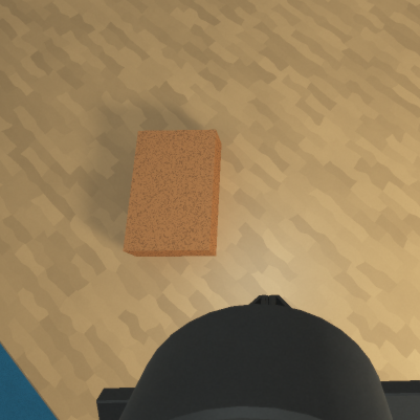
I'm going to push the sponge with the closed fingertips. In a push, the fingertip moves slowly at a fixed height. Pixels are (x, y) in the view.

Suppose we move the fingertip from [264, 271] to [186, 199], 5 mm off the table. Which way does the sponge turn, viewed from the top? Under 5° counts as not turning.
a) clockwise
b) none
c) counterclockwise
a
